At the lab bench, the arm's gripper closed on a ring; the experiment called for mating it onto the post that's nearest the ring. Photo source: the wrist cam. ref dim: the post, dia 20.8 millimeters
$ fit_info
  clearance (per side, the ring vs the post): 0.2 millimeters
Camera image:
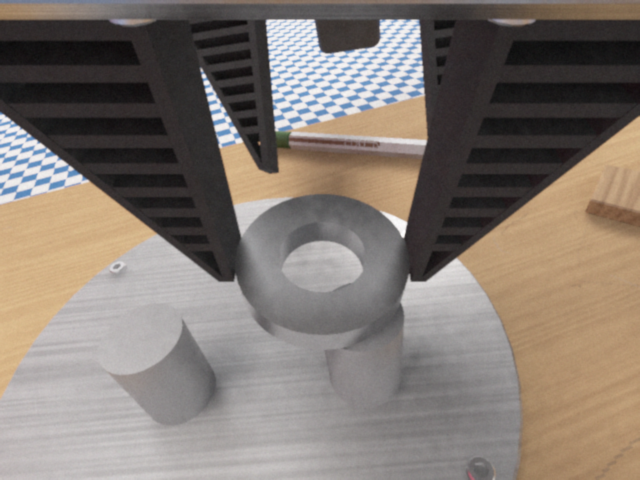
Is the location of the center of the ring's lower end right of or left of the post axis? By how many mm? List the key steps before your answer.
Leading end at [322, 273], post at [360, 314]
Gap along the axis ≈ 4.0 mm
Pushed straight on, it lands at [324, 283]
Its miss has a component of 32.5 px left
Scale that way ≈ 3.94 px/mm
Offset = 32.5 / 3.94 = 8.2 mm
Answer: left, 8.2 mm
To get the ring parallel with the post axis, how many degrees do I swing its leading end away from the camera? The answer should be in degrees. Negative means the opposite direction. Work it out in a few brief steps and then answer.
If it were straight, the ring would be seen about 43° from end-on
It's seen about 34° from end-on
Its back end leans 43 - 34 = 9° closer to the camera, so its leading end points farther from the camera
Answer: -9
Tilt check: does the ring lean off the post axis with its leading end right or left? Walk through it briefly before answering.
Leading end at [322, 273]
10 mm back along its center line: [322, 249]
If it were straight, that would be at [317, 244]
The difference has a component of 4.2 px right
At about 4.18 px/mm, that's 4.2 / 4.18 = 1.0 mm
Its back end leans asin(1.0 / 10) = 6° that way, so its leading end points left
Answer: left
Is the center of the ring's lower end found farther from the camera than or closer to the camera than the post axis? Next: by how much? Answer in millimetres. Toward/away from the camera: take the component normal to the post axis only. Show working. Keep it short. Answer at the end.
Leading end at [322, 273], post at [360, 314]
Gap along the axis ≈ 4.0 mm
Pushed straight on, it lands at [324, 283]
Its miss has a component of 35.0 px farther from the camera
Scale that way ≈ 3.08 px/mm
Offset = 35.0 / 3.08 = 11.4 mm
Answer: farther, 11.4 mm
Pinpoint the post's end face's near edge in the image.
[366, 351]
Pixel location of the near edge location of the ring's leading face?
[328, 350]
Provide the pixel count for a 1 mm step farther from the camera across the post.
3.4
